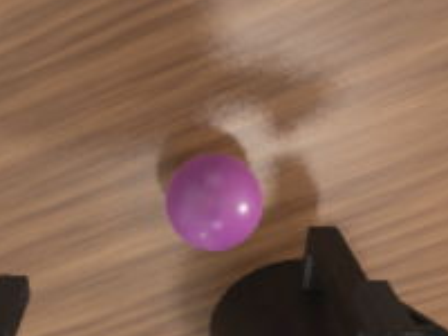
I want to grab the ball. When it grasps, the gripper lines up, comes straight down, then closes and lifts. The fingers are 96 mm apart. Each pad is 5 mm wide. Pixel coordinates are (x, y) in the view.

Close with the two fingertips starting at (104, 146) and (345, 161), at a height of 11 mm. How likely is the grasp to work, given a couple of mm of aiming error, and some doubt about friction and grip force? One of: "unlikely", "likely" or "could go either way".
unlikely
